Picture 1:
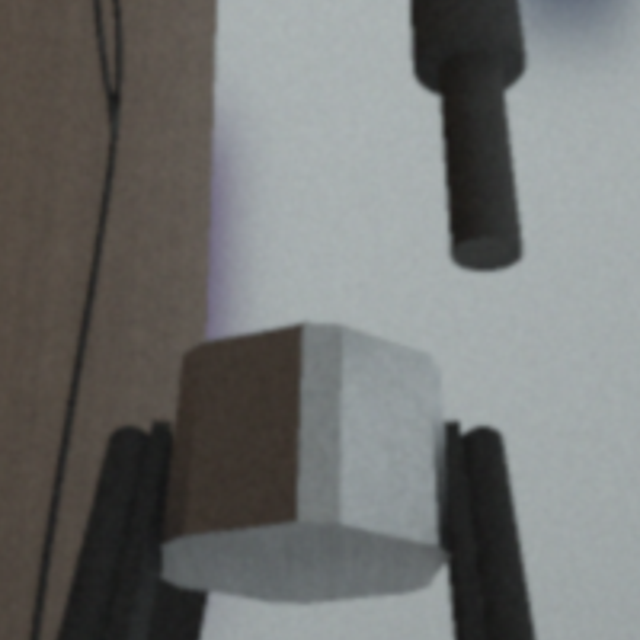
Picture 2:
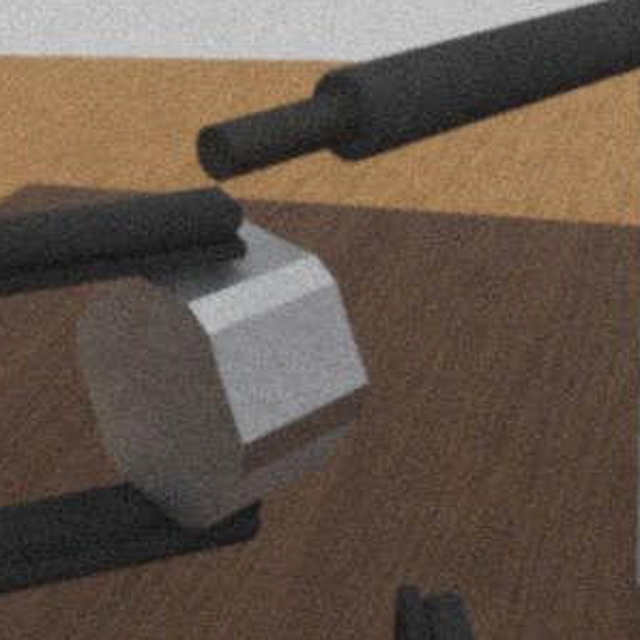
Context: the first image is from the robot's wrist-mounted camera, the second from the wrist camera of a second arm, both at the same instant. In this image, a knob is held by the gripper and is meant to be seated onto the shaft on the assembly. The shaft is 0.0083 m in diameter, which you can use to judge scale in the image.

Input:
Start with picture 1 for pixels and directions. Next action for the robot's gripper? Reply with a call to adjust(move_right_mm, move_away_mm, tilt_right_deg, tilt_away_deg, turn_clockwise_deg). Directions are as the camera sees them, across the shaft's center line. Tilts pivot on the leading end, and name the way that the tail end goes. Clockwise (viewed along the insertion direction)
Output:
adjust(21.4, -17.6, 0, 0, 0)
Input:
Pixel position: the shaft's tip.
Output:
[487, 254]
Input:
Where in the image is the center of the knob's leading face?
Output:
[307, 380]
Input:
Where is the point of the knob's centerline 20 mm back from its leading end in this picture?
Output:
[302, 562]
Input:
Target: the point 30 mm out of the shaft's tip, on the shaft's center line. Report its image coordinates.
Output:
[513, 545]
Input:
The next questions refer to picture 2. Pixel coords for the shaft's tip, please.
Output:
[214, 153]
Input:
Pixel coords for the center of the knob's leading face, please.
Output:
[275, 341]
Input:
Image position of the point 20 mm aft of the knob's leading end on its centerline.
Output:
[155, 393]
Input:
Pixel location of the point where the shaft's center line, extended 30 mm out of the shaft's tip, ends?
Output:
[36, 206]
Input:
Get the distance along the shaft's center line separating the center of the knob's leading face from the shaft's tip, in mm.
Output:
6.9 mm
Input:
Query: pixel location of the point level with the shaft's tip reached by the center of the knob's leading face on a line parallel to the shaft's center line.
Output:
[313, 325]
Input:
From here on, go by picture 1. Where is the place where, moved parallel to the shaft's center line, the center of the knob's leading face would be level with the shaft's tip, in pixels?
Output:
[309, 325]
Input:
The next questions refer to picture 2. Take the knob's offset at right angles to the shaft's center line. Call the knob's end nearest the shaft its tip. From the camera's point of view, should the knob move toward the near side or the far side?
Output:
Toward the far side.
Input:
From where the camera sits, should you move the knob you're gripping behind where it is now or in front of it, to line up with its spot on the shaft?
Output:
Behind
